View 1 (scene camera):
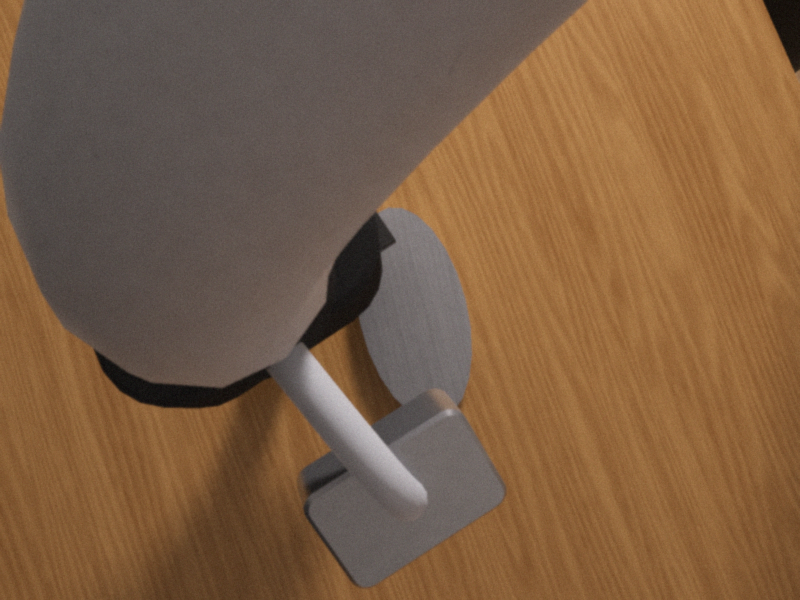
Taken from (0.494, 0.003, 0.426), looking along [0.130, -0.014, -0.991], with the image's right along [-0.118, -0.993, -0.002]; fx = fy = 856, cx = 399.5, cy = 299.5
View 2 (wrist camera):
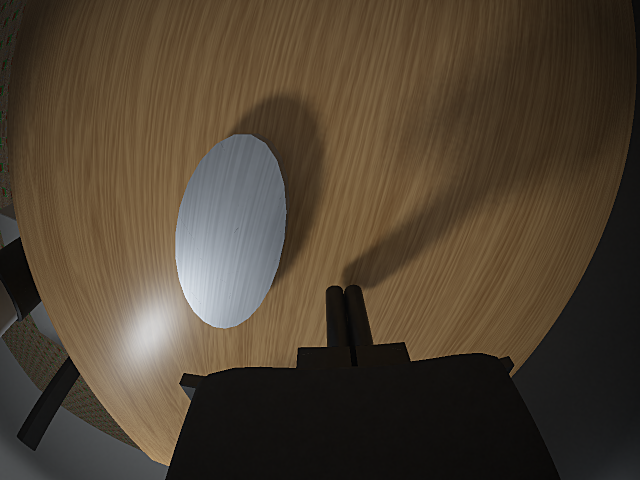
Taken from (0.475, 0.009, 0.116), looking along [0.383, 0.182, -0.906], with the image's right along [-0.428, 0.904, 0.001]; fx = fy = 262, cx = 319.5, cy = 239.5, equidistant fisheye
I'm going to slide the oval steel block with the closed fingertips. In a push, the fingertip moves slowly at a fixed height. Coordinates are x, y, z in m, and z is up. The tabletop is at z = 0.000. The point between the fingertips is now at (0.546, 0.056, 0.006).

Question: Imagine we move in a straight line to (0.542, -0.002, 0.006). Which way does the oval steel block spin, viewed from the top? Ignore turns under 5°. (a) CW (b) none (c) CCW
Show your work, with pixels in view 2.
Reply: The push goes from (343, 296) to (241, 247).
In view 2, it goes mostly left.
The center of mass is at (228, 243).
The push's line passes through the center of mass.
Pushing left, through the center of mass, slides it with almost no turn.
Answer: b

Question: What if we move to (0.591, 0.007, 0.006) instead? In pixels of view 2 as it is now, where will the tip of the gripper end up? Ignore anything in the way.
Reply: (232, 320)

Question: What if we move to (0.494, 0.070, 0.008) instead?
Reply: (421, 225)
